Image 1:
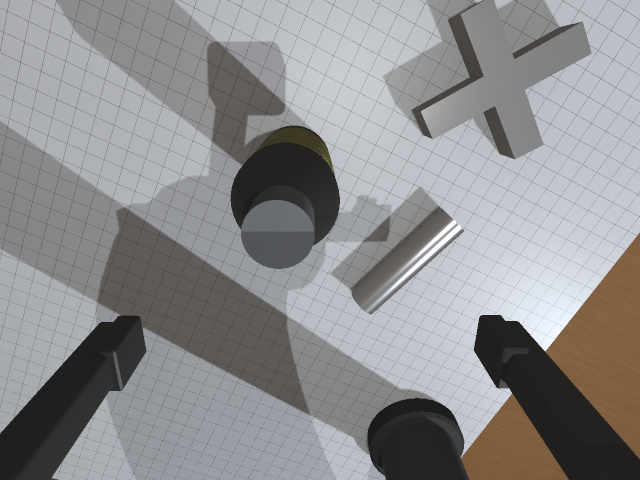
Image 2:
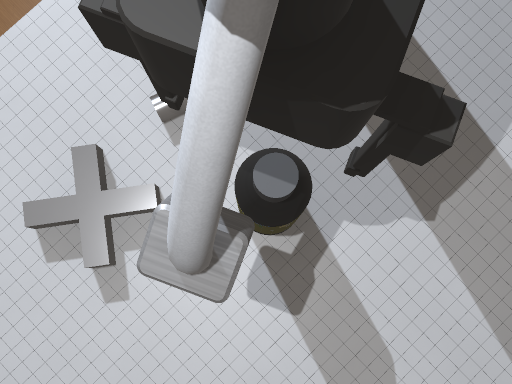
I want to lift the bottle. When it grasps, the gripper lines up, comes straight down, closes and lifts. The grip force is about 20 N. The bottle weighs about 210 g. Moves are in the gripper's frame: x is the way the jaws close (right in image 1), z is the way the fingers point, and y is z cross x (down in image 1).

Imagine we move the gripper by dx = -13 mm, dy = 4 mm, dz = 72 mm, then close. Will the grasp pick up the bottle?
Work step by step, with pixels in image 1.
Open fingertips: (177, 250) and (386, 250)
Their height above the table: 134 mm
Way in: clear.
The fingers overlap it by 25 mm from their tips.
They meet a corner or a slope.
That's too steep for friction to hold.
Answer: No.

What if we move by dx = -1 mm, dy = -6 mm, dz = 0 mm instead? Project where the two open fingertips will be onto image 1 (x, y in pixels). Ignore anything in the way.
(138, 316) and (476, 315)

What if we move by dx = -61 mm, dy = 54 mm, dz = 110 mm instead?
(125, 305) and (287, 304)

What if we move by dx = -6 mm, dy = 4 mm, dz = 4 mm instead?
(129, 337) and (447, 336)

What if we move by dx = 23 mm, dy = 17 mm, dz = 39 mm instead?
(250, 313) and (490, 313)
